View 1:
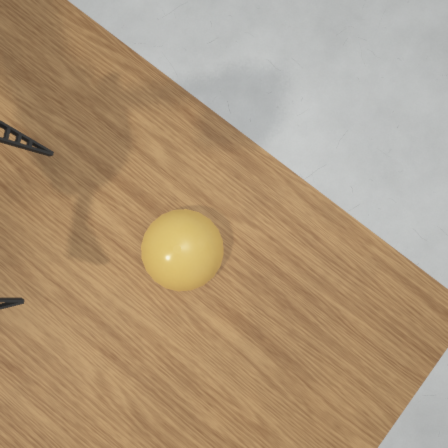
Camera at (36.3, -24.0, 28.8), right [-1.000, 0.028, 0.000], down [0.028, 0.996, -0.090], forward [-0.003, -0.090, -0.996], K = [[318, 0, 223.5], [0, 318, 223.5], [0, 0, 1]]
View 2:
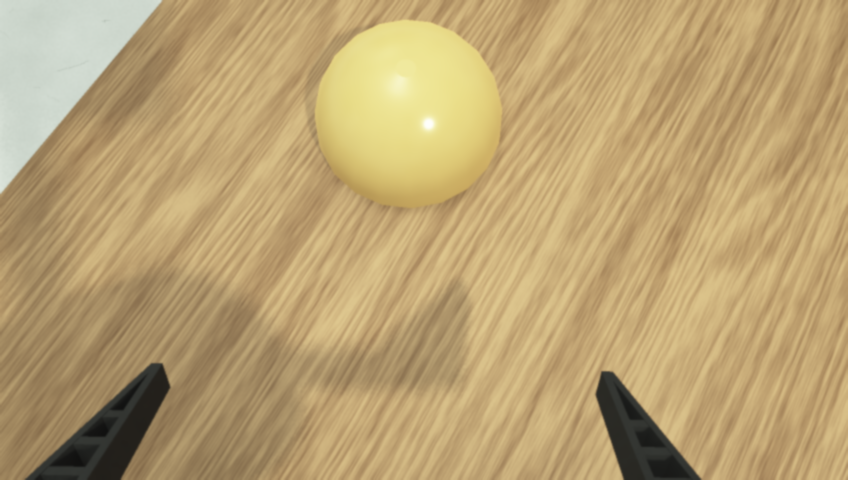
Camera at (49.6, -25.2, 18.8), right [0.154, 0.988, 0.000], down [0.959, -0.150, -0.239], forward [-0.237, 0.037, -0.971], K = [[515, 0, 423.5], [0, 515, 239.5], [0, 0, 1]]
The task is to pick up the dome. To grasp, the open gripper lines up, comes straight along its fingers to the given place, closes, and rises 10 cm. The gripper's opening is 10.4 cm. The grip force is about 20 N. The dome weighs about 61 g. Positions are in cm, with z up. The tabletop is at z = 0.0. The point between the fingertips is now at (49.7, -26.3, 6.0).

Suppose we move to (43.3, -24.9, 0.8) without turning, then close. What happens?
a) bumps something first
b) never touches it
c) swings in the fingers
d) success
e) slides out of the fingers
e
